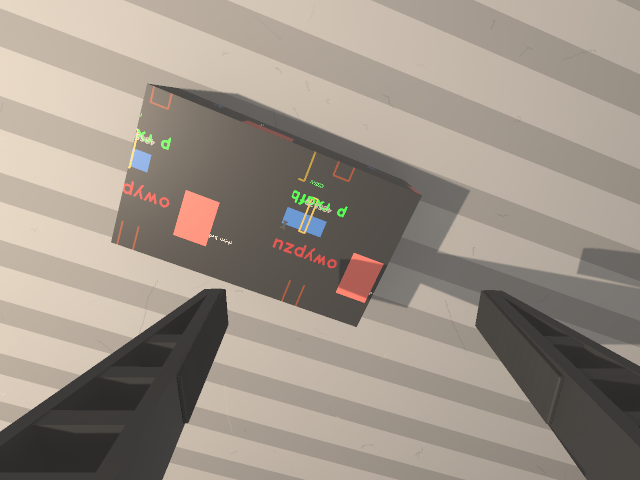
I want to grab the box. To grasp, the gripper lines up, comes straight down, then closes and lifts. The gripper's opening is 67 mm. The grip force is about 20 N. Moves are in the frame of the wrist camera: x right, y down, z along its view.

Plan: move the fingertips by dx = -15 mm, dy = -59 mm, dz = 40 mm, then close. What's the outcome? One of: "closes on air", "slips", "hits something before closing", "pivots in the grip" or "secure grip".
hits something before closing

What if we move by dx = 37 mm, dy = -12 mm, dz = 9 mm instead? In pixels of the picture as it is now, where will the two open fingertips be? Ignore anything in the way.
(363, 259) and (593, 260)

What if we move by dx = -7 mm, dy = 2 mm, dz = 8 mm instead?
(208, 308) and (440, 309)

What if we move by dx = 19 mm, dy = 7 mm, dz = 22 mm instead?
(303, 316) and (508, 317)

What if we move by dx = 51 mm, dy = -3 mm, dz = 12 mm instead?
(408, 290) and (632, 292)

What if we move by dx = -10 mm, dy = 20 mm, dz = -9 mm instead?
(177, 394) and (453, 395)
